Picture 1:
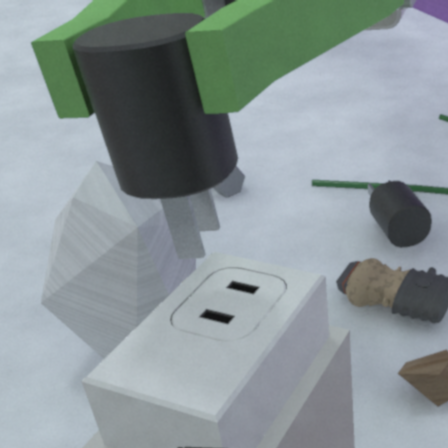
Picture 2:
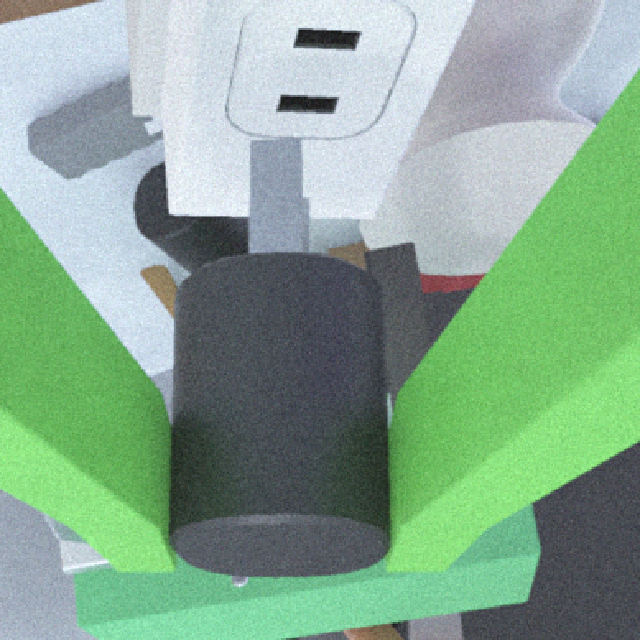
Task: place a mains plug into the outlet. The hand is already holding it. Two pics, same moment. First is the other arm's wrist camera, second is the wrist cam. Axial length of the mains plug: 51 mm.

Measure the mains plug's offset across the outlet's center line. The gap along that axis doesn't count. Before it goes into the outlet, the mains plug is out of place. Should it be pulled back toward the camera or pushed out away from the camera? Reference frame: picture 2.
Pushed out
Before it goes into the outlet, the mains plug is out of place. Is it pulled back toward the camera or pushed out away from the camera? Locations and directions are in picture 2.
Pulled back
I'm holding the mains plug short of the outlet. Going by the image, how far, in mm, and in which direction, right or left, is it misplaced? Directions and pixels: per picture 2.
6.0 mm, left
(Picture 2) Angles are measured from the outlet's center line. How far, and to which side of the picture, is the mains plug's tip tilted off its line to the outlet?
5° to the right
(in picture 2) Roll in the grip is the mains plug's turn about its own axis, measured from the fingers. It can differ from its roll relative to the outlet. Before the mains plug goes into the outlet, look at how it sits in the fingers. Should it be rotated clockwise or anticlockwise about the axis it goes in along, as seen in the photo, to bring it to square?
It should be rotated clockwise.
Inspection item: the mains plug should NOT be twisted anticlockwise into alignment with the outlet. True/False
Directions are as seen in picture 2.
True
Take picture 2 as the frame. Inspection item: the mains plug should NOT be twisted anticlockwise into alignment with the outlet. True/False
True
